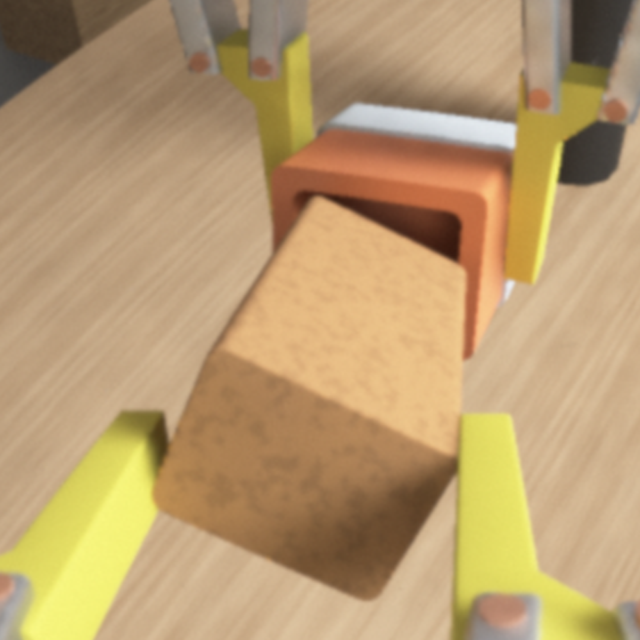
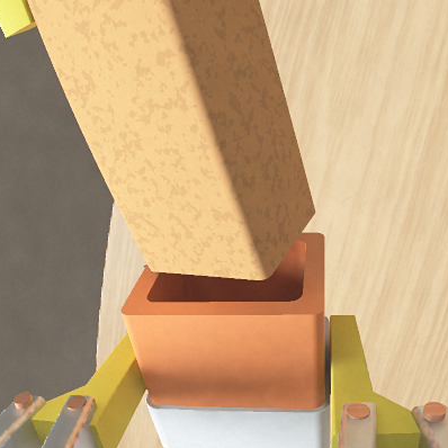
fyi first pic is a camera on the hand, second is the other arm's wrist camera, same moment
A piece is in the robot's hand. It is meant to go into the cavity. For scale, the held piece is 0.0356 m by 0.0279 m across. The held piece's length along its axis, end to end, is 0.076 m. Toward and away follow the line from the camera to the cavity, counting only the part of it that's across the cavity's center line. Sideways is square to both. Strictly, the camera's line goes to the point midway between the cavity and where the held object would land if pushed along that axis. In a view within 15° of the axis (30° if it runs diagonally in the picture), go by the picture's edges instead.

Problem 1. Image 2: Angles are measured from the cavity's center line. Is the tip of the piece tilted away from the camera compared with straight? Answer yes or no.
yes

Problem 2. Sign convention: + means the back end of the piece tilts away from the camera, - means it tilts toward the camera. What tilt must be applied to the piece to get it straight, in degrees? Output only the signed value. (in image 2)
+3

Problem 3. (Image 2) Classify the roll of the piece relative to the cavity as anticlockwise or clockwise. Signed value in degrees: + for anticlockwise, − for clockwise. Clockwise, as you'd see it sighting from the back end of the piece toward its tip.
-23

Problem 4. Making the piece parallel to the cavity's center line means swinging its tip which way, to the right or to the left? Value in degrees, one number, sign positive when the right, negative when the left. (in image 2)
-13

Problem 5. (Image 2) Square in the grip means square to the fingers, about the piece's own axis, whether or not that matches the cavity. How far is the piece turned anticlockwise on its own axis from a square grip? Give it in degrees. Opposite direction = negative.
-28

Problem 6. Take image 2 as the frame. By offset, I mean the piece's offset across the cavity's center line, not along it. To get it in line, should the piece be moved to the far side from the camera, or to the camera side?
To the camera side, 2.9 mm.

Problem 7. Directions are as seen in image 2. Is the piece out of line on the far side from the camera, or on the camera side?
On the far side from the camera, 2.9 mm.
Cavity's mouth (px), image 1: x=373, y=263
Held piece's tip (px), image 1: x=361, y=289
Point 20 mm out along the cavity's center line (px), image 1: x=340, y=304
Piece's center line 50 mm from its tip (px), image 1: x=325, y=397
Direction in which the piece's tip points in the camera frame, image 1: [0.04, -0.49, 0.87]
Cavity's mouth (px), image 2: x=230, y=268
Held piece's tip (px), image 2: x=231, y=239
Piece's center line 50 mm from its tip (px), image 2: x=157, y=42
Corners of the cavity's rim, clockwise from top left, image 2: x=175, y=243, x=306, y=240, x=302, y=301, x=143, y=302
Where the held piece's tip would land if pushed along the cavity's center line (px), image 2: x=234, y=261
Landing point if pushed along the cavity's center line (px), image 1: x=371, y=276

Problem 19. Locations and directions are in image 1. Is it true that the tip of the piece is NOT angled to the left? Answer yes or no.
no

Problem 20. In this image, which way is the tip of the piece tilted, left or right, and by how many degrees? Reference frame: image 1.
Left, 7 degrees
